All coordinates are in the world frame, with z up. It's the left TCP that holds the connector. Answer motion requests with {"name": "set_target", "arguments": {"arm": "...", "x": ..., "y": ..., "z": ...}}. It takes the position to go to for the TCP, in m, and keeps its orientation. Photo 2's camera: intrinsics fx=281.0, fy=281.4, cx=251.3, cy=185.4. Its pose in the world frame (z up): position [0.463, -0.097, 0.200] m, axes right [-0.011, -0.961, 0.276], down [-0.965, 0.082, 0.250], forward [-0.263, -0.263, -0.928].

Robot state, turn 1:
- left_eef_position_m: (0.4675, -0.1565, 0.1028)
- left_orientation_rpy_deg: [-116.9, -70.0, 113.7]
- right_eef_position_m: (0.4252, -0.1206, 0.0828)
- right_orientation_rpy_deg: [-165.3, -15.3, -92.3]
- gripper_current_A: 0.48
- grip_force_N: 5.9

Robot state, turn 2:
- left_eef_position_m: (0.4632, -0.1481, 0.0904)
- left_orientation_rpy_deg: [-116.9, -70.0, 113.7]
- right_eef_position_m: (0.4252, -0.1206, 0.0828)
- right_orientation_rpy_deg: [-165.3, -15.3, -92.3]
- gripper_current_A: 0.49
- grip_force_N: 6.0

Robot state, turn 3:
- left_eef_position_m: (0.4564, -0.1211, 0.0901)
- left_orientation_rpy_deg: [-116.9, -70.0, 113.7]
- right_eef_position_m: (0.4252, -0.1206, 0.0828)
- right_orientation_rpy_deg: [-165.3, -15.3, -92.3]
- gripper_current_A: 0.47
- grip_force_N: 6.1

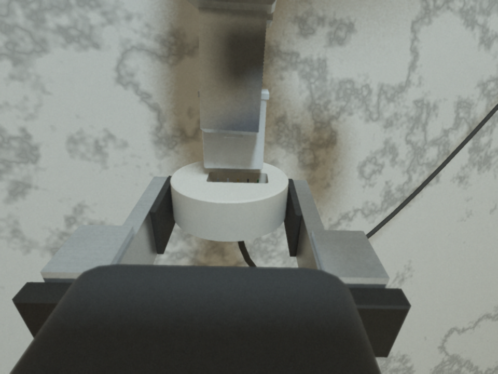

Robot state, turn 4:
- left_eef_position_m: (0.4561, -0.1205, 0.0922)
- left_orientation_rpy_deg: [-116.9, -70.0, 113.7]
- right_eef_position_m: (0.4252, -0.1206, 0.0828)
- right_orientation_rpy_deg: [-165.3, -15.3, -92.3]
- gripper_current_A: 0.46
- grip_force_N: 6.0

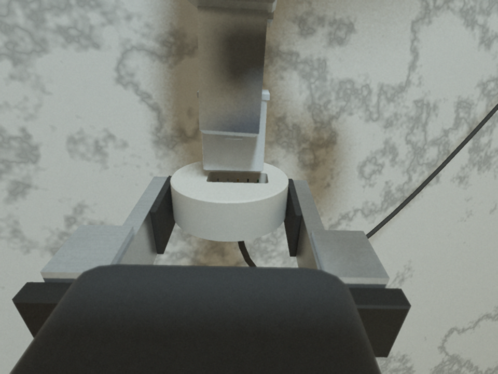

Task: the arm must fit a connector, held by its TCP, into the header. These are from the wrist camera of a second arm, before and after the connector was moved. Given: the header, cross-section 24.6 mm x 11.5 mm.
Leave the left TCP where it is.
{"name": "set_target", "arguments": {"arm": "left", "x": 0.4561, "y": -0.1205, "z": 0.0922}}

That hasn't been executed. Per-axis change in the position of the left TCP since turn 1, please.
(-0.0114, 0.0360, -0.0106)

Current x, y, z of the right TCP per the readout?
(0.4252, -0.1206, 0.0828)

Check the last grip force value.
6.0 N
